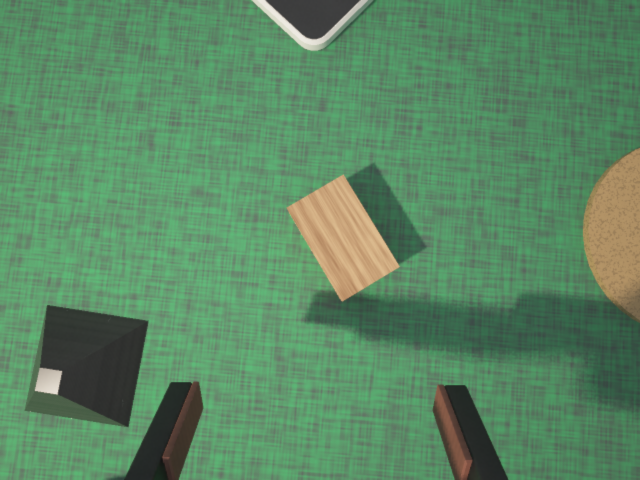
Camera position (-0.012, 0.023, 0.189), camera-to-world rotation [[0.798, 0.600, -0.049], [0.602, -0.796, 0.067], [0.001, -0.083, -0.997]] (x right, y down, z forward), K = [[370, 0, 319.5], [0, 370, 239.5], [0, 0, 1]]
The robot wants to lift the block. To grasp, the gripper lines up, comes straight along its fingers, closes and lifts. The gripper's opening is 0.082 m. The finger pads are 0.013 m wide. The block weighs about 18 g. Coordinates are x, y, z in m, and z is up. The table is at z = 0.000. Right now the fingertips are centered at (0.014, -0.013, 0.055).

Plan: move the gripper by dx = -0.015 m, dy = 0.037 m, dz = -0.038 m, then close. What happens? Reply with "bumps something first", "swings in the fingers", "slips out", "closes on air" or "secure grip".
slips out

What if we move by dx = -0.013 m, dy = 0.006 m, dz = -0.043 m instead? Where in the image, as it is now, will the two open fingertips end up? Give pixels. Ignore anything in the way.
(216, 335) and (390, 337)
